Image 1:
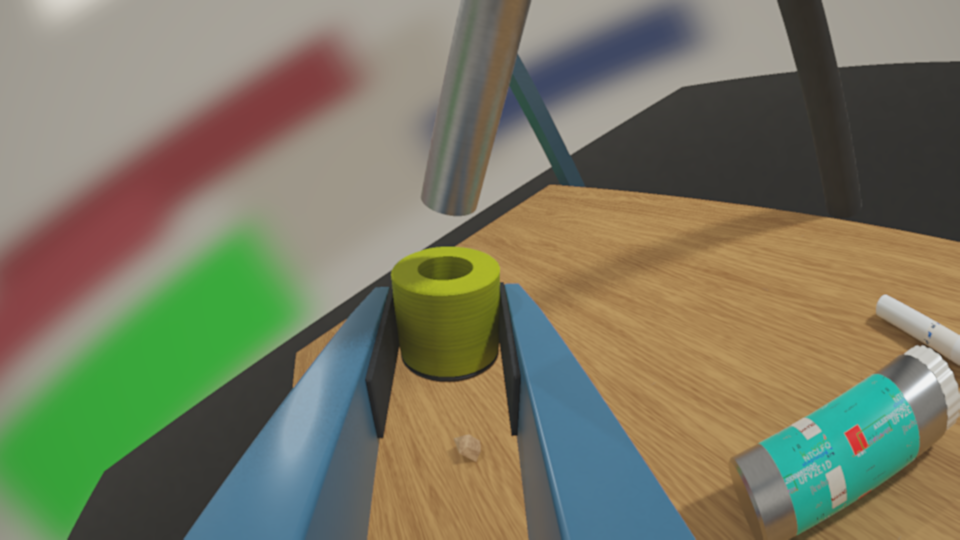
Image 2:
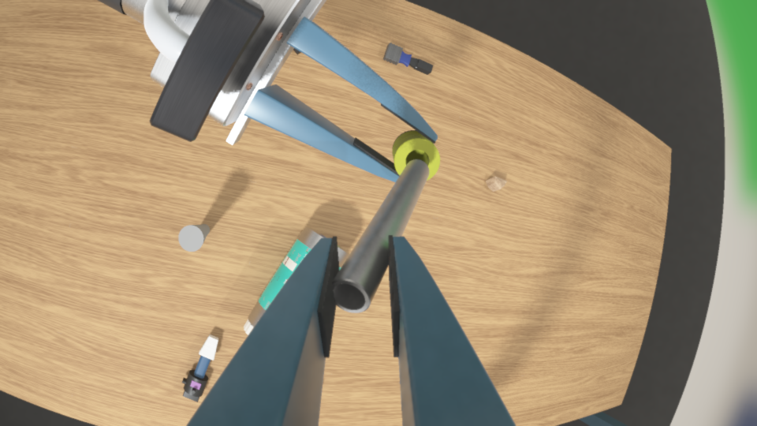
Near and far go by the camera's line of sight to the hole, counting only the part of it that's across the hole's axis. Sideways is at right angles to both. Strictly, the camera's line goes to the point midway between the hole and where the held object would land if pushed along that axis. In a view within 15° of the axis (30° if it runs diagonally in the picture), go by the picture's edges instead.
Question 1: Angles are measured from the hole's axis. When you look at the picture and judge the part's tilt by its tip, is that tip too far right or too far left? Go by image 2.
The tip is too far right.
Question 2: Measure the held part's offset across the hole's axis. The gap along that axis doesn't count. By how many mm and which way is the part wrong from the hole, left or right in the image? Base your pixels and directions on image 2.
2.3 mm left
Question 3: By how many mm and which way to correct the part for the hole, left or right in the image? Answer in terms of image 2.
2.3 mm right
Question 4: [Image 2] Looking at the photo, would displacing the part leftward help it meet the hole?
No
